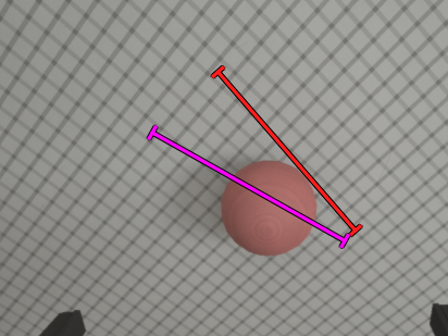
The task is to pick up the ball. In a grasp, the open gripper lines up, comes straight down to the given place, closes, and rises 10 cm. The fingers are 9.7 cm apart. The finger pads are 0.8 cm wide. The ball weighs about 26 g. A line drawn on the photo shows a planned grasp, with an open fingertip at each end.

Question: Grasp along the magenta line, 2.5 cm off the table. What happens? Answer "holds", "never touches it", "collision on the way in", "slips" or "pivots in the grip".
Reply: holds
